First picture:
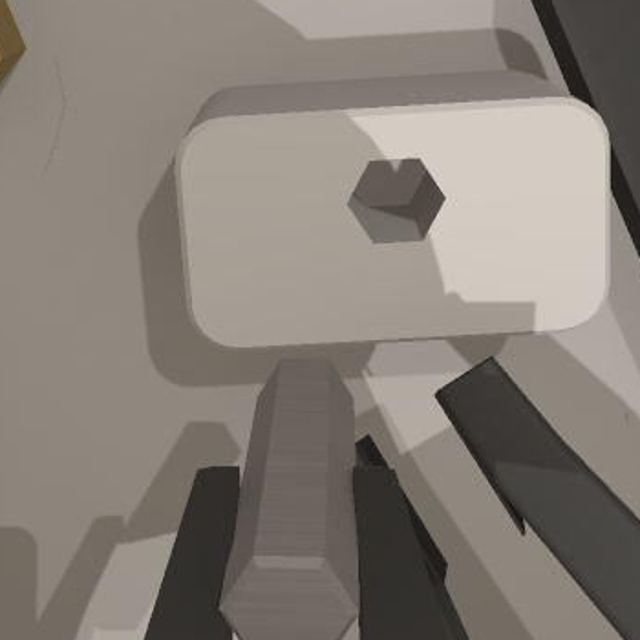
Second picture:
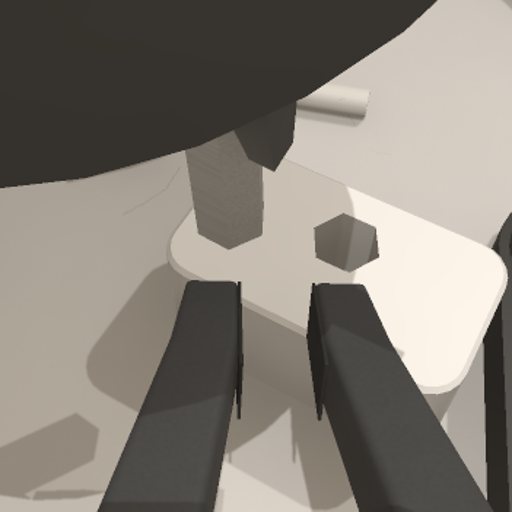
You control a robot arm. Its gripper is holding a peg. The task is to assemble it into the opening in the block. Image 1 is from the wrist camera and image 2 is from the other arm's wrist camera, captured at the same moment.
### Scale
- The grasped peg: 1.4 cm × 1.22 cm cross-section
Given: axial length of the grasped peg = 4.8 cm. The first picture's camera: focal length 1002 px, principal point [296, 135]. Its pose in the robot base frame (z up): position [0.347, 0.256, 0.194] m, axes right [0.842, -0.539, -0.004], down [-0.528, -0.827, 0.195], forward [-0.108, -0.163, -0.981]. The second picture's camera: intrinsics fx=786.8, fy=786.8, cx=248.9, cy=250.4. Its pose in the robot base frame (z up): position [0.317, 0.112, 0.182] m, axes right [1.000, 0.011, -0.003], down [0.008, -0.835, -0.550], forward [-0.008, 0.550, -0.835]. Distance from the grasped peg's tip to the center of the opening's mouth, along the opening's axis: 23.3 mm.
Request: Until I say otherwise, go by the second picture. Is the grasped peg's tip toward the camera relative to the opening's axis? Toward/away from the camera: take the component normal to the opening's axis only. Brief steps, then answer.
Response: The second picture: tip at [231, 222], opening at [346, 242]
The first picture: tip at [305, 395], opening at [396, 201]
Let g be the gap along the axis, d the offset away from the second picture's camera, and s the offset to the right in the second picture
s ≈ -24.0 mm
In the second picture it looks 0.0 mm out along the axis: 0.57 g + 0.82 d + 0.1 s = 0.0
In the first picture it looks 22.2 mm out along the axis: 0.28 g - 0.95 d - 0.13 s = 22.2
Solving: g = 23.2 mm, d = -13.2 mm
Answer: yes
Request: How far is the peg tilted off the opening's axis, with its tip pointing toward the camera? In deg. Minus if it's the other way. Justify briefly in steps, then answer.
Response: Tip at [231, 222]
20 mm back along its center line: [224, 152]
If it were straight, that would be at [229, 154]
The difference has a component of 1.6 px away from the camera
At about 4.5 px/mm, that's 1.6 / 4.5 = 0.4 mm
Its rear end leans asin(0.4 / 20) = 1° that way, so its tip points toward the camera
Answer: 1
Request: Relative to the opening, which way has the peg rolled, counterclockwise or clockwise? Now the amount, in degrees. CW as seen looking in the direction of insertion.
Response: clockwise, 4°
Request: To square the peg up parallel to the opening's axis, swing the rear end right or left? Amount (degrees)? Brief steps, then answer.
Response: Tip at [231, 222]
20 mm back along its center line: [224, 152]
If it were straight, that would be at [229, 154]
The difference has a component of 4.3 px left
At about 5.81 px/mm, that's 4.3 / 5.81 = 0.7 mm
Its rear end leans asin(0.7 / 20) = 2° that way, so its tip points right
Answer: right, 2°
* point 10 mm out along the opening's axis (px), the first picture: [402, 218]
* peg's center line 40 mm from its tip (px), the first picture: [292, 564]
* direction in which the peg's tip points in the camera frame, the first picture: [0.04, -0.20, 0.98]
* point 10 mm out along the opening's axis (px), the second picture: [350, 216]
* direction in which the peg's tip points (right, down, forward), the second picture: [0.04, 0.57, 0.82]
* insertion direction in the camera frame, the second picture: [0.00, 0.55, 0.83]
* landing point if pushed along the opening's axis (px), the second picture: [233, 284]
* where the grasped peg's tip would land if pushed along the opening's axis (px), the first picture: [304, 333]
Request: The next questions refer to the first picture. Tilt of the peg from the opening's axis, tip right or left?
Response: right
